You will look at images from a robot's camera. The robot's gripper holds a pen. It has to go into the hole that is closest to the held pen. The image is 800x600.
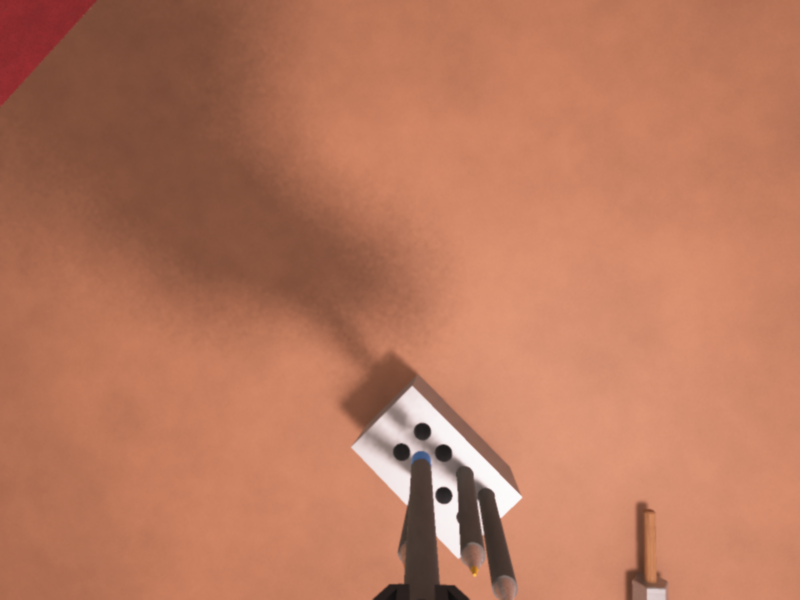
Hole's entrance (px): x=422, y=431
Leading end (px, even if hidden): x=421, y=459
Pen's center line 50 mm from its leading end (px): x=421, y=501
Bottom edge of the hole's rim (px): x=422, y=440
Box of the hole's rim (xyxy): [413, 422, 431, 440]
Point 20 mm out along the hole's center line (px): x=420, y=441
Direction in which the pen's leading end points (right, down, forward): [0.04, 0.03, 1.00]
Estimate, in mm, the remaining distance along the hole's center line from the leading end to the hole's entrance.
Hard to tell from nearly end-on: about 29 to 57 mm. A side view would settle it.
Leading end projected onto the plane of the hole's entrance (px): x=424, y=439
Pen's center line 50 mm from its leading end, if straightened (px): x=413, y=502
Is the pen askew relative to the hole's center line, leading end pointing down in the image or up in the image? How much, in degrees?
0°
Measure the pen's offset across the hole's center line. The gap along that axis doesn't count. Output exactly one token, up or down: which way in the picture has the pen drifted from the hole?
down
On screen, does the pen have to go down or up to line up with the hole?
Up
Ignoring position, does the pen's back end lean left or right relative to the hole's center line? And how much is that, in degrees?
Right, 3°
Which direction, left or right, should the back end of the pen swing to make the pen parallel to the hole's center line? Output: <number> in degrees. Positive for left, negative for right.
3
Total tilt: 3°
